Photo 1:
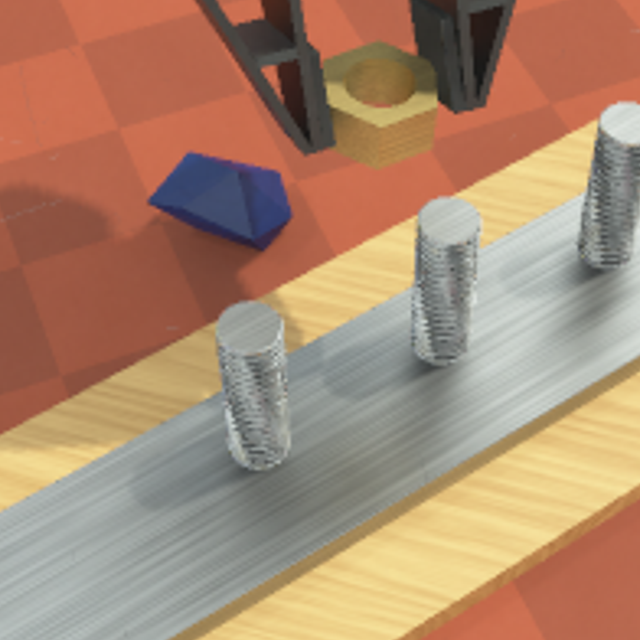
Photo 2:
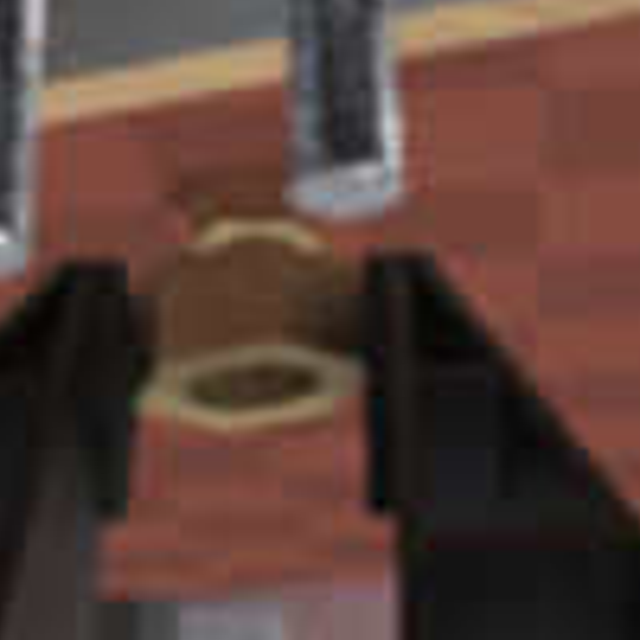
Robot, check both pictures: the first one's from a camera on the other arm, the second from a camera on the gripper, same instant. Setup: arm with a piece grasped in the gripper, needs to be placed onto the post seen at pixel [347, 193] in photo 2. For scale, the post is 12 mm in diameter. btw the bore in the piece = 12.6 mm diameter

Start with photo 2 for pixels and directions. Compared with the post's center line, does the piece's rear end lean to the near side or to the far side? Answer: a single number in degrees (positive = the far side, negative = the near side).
0

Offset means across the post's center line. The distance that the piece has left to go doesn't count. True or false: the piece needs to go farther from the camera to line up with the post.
True

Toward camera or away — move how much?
11.9 mm away from the camera.
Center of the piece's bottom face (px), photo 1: [375, 126]
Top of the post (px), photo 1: [449, 219]
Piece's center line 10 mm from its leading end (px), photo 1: [380, 83]
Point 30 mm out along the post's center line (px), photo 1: [458, 96]
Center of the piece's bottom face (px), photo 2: [243, 284]
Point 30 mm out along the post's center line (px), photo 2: [358, 475]
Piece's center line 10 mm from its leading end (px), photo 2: [251, 386]
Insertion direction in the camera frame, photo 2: [-0.04, -0.90, 0.44]
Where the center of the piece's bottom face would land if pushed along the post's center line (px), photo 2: [242, 142]
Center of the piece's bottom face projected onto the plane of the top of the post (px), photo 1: [374, 185]

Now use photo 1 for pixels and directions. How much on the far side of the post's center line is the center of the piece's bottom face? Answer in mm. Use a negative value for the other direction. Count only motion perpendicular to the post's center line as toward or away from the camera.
7.6

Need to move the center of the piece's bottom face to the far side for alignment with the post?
No
